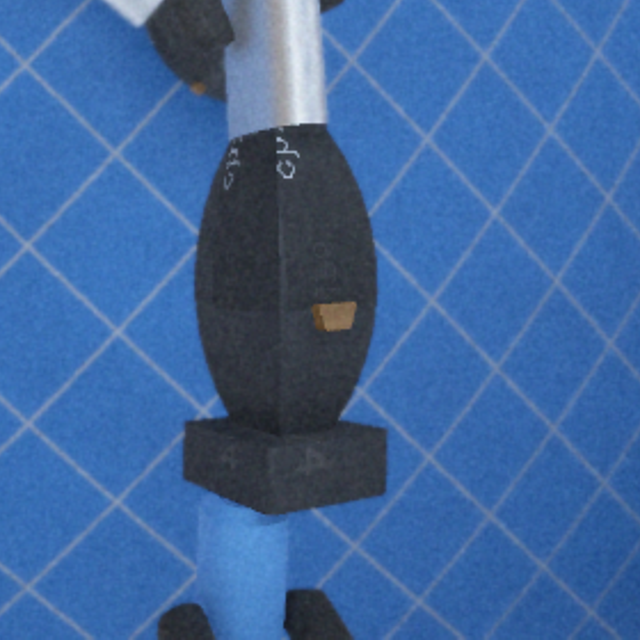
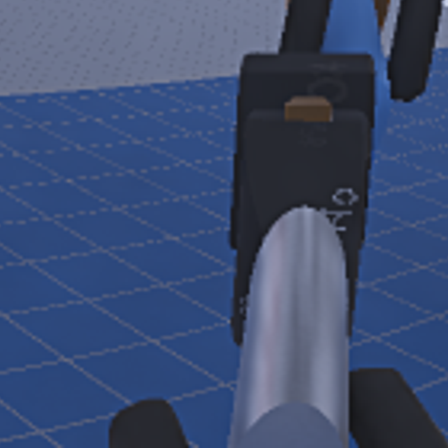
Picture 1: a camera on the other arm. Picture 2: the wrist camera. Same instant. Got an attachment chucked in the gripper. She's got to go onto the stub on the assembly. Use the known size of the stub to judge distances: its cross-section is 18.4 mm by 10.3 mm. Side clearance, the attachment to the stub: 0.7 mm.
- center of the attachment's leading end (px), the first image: (279, 488)
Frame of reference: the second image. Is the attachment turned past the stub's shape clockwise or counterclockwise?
counterclockwise
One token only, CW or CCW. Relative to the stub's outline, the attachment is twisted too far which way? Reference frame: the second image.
CCW
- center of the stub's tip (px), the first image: (243, 495)
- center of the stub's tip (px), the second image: (346, 137)
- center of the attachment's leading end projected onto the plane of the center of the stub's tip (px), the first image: (279, 489)
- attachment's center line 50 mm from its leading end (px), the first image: (276, 128)
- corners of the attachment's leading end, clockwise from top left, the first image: (179, 479), (289, 464), (390, 494), (267, 517)
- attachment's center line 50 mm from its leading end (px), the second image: (297, 301)
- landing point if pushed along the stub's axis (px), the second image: (302, 141)
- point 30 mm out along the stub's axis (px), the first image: (244, 276)
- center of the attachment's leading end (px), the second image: (302, 141)
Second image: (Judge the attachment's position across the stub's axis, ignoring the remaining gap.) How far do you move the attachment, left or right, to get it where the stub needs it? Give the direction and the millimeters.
6.0 mm right
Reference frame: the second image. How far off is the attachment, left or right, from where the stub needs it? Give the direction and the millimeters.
6.0 mm left
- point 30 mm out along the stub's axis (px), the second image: (351, 222)
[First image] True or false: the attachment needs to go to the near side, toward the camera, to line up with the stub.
True
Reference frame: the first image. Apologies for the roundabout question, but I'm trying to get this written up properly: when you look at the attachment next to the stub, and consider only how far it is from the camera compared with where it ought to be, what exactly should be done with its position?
Move it closer to the camera
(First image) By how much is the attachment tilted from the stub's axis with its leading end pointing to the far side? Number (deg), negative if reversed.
0.0
